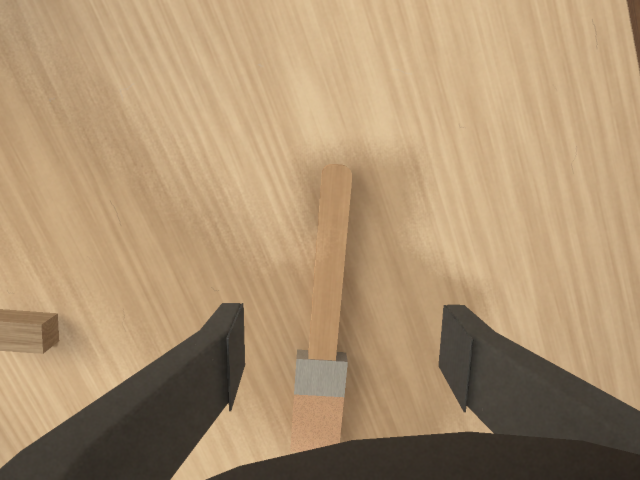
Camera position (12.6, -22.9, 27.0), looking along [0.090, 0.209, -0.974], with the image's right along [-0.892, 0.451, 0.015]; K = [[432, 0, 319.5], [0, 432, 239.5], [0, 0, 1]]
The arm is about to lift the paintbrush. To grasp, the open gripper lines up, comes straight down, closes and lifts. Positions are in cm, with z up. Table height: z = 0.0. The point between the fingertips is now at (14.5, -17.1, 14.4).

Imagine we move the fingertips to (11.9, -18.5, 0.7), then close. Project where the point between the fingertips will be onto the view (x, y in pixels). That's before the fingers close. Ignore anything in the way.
(356, 200)

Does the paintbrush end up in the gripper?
Yes.

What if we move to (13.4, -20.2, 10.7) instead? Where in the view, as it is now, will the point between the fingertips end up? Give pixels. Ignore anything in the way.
(328, 214)

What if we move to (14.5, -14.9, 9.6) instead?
(357, 327)
